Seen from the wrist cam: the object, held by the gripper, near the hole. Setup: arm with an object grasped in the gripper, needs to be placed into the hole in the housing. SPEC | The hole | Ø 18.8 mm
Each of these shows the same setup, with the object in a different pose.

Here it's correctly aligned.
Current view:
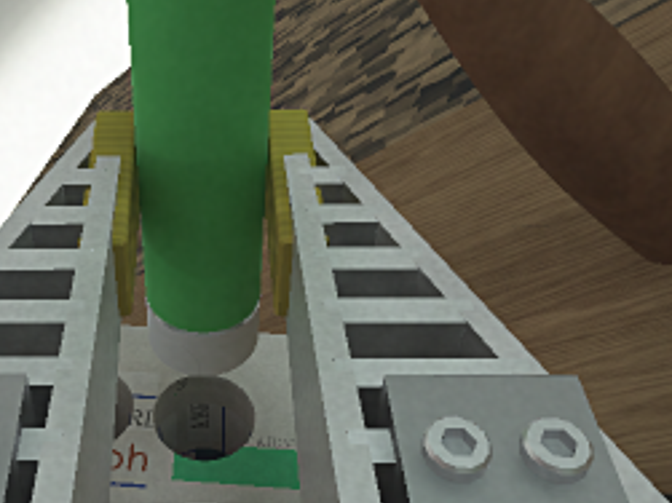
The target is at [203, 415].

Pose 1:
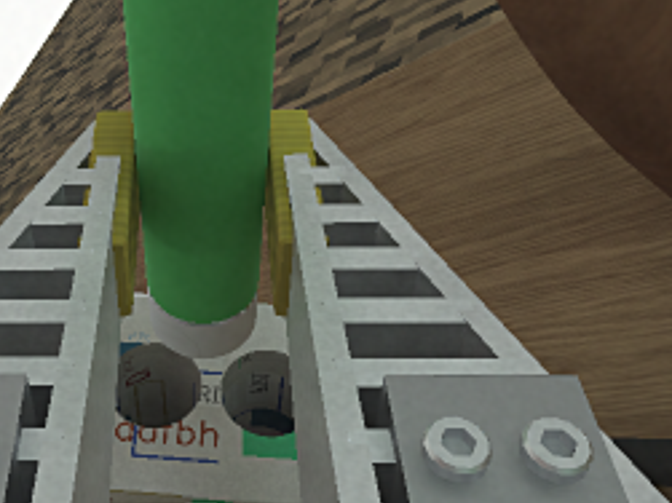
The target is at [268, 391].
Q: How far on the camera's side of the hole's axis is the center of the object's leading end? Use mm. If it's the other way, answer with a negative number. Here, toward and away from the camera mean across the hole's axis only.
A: 2
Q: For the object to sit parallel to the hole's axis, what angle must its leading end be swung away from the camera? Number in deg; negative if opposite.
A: 0.0

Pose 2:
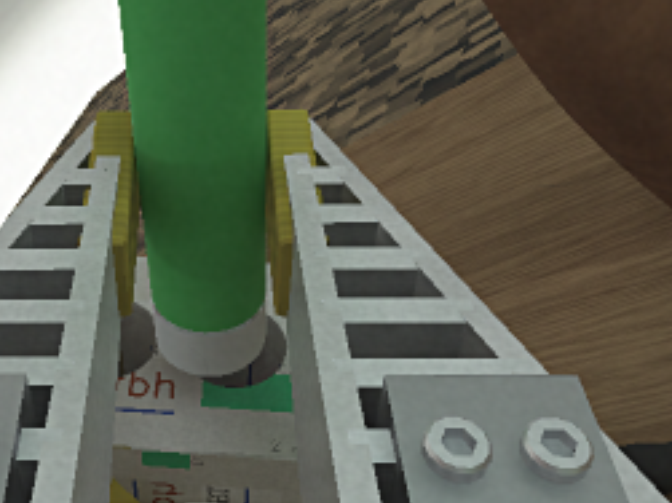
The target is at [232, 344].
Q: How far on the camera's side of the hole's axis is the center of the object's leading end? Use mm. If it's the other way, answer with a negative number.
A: 4

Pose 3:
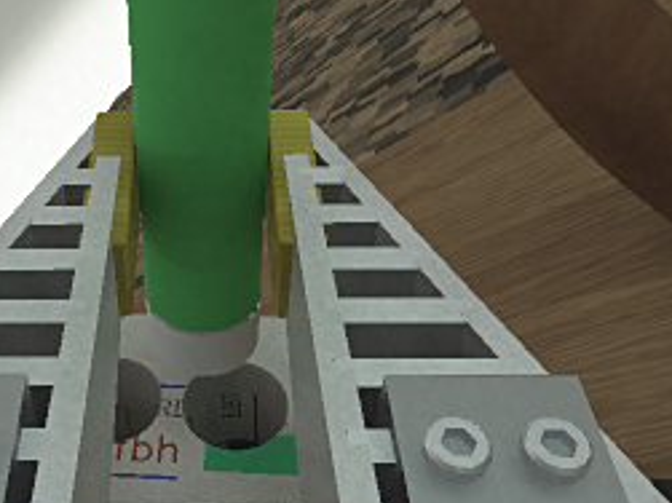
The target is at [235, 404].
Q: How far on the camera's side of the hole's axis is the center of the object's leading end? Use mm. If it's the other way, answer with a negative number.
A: -2
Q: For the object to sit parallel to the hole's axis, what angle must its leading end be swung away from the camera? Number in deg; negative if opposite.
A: -0.1

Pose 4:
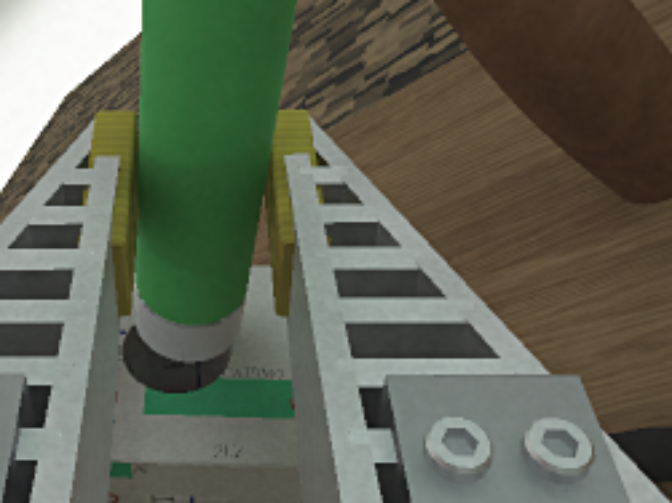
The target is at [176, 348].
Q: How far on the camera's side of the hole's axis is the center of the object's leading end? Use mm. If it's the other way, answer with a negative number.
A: -3
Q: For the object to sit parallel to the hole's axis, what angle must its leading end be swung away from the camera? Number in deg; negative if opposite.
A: -6.8

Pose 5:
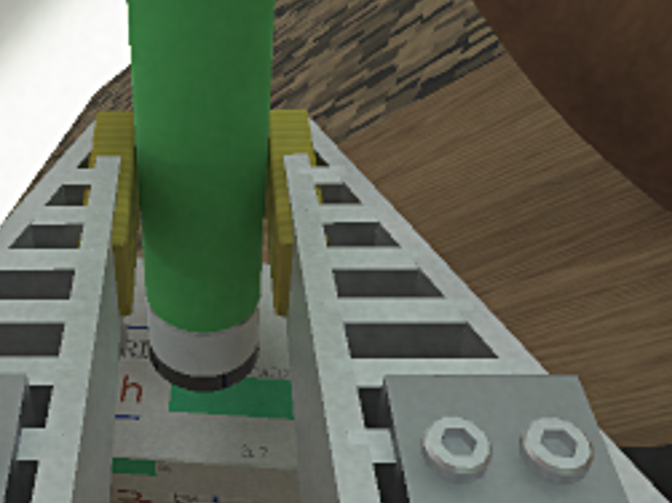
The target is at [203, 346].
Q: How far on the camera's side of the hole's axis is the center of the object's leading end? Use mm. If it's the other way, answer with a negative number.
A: 0
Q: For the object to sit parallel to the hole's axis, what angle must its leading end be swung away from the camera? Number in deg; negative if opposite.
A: 0.0

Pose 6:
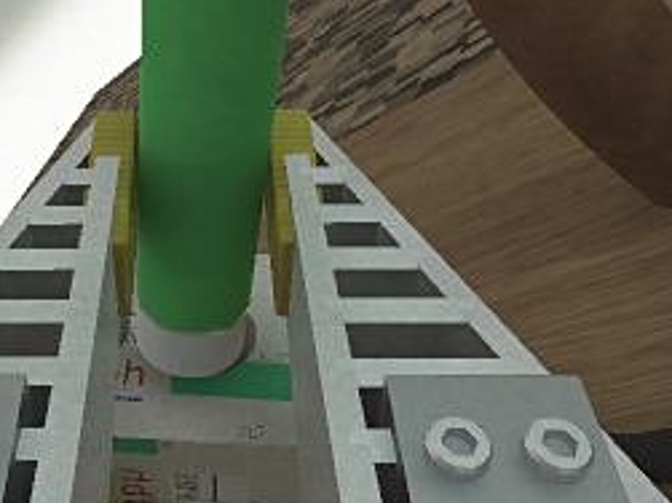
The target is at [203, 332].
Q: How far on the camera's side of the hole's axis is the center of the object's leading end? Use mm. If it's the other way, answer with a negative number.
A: 6
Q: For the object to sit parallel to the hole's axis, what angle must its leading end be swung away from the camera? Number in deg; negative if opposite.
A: 0.7

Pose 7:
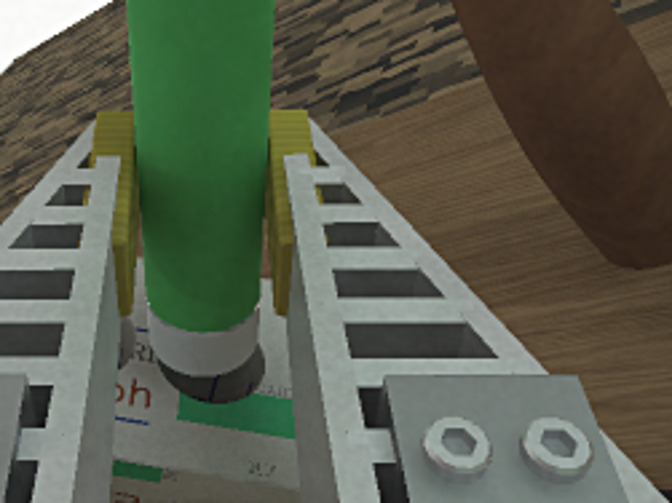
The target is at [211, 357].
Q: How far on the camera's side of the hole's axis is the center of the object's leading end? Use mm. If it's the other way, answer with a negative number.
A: 0
